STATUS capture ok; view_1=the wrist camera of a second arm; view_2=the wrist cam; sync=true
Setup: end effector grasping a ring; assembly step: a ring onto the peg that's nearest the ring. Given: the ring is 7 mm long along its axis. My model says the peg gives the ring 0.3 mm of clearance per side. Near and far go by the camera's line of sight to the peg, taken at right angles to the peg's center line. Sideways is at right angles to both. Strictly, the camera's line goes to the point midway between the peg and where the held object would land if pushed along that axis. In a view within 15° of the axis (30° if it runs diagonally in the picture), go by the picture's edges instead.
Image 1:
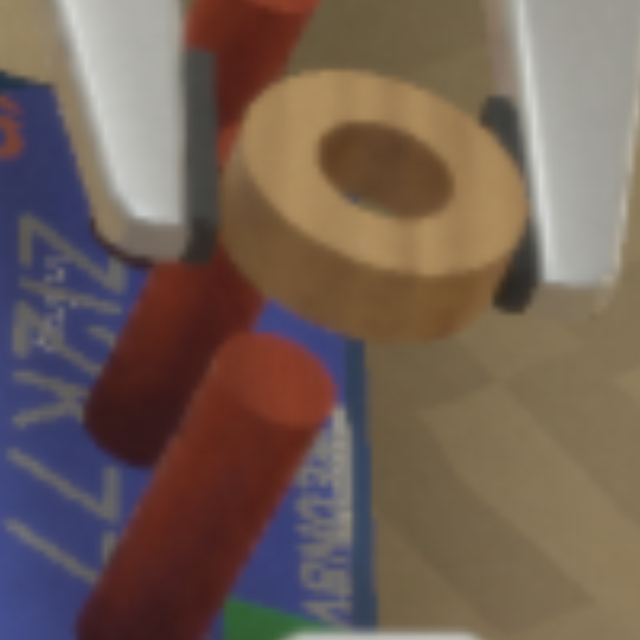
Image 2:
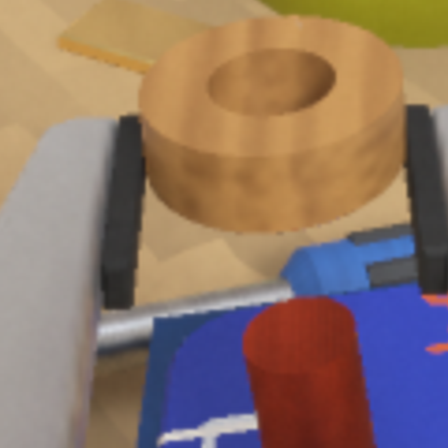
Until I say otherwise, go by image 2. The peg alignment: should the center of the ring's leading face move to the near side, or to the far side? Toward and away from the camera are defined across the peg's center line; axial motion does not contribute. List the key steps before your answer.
Image 2: leading end at (277,157), peg at (299,333)
Image 1: leading end at (353,242), peg at (277,378)
Let g be the gap along the axis, d the offset away from image 2's camera, and s the offset to the right in image 2
s ≈ 0.8 mm
In image 2 it looks 13.5 mm out along the axis: 0.78 g + 0.63 d = 13.5
In image 1 it looks 10.9 mm out along the axis: 0.78 g - 0.56 d - 0.29 s = 10.9
Solving: g = 15.7 mm, d = 2.0 mm
=> Near side
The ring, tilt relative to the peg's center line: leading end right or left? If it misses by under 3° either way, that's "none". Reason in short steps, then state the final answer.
Leading end at (277,157)
10 mm back along its center line: (268,47)
If it were straight, that would be at (258,49)
The difference has a component of 10.9 px right
At about 13.11 px/mm, that's 10.9 / 13.11 = 0.8 mm
Its rear end leans asin(0.8 / 10) = 5° that way, so its leading end points left
=> Left
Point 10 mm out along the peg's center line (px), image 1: (329,282)
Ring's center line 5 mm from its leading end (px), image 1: (376,191)
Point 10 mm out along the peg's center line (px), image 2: (280,233)
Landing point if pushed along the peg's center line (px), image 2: (306,316)
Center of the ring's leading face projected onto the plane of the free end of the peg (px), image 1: (270,395)
